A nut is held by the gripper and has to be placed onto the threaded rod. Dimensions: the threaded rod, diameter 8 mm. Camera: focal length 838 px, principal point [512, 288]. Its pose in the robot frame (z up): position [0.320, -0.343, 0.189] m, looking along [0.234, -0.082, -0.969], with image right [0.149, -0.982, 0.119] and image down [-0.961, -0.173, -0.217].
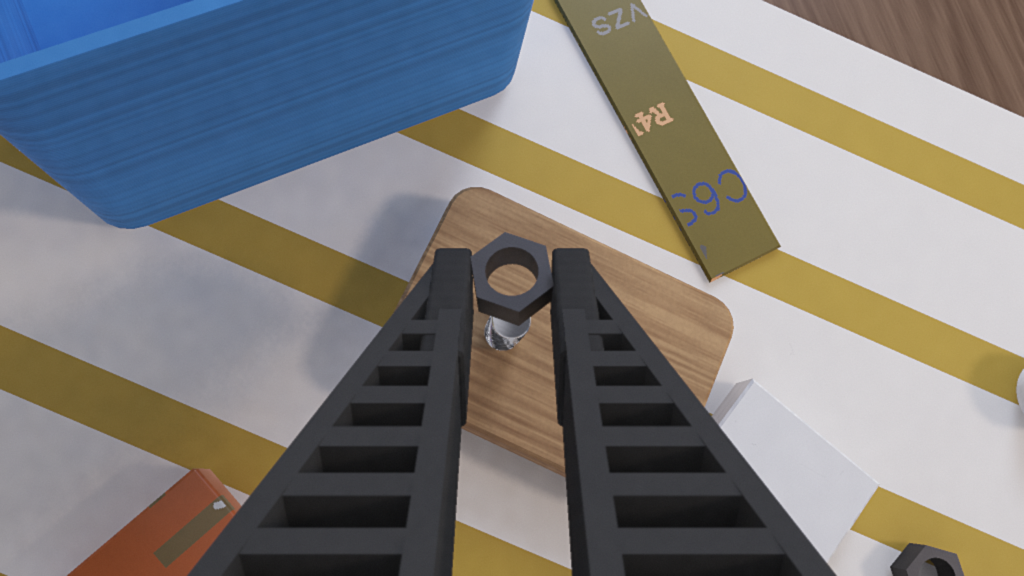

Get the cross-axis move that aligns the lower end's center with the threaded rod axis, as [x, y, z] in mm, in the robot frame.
[-1.9, -2.4, 0.0]
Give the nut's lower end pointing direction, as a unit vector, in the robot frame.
[-0.17, -0.15, -0.97]
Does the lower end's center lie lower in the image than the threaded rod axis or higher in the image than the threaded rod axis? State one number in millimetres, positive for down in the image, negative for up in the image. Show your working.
Lower end at [512, 287], threaded rod at [511, 319]
Gap along the axis ≈ 18.0 mm
Pushed straight on, it lands at [500, 307]
Its miss has a component of 11.3 px up in the image
Scale that way ≈ 5.06 px/mm
Offset = 11.3 / 5.06 = 2.2 mm
Answer: -2.2
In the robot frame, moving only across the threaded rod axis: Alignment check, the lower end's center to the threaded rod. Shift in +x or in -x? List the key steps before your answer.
Move right ≈ 2.1 mm, along [0.15, -0.99, 0.00]
Move down in the image ≈ 2.2 mm, along [-0.99, -0.15, 0.00]
x: 2.1 × 0.15 + 2.2 × -0.99 = -1.9 mm
Answer: -x
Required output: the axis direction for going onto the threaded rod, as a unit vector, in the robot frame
[0.00, 0.00, -1.00]
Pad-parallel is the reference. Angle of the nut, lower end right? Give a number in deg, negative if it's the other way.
0
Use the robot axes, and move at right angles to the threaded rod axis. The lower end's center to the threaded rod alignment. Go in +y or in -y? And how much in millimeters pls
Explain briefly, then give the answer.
Move right ≈ 2.1 mm, along [0.15, -0.99, 0.00]
Move down in the image ≈ 2.2 mm, along [-0.99, -0.15, 0.00]
y: 2.1 × -0.99 + 2.2 × -0.15 = -2.4 mm
Answer: -y, 2.4 mm
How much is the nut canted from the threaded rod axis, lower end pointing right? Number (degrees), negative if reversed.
7
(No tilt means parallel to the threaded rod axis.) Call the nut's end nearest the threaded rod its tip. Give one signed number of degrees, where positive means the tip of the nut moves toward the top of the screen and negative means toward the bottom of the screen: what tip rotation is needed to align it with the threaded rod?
11
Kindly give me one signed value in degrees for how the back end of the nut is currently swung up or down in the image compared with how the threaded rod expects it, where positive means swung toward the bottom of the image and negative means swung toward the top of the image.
-11°
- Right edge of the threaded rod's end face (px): [531, 319]
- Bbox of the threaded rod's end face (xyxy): [491, 299, 531, 338]
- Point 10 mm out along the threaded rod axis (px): [518, 309]
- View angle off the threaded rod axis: 13°
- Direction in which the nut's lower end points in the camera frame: [0.00, 0.40, 0.92]
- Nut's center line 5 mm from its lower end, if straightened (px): [515, 280]
